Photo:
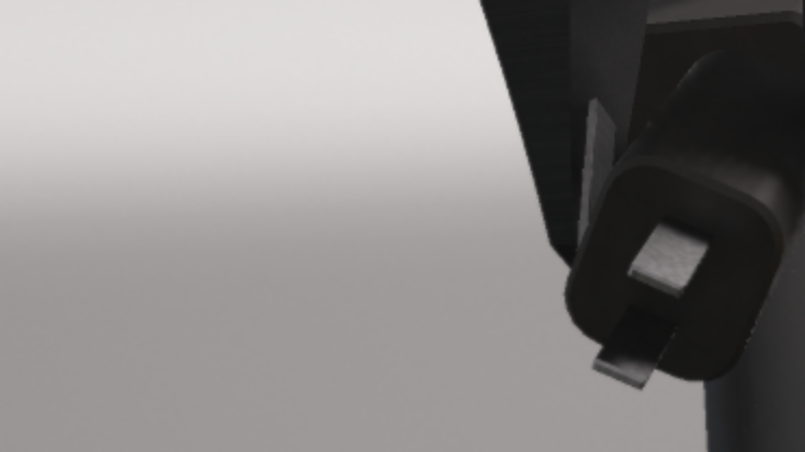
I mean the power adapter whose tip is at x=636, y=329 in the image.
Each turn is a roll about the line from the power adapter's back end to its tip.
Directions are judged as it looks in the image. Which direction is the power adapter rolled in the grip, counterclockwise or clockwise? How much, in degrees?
Clockwise, 30°
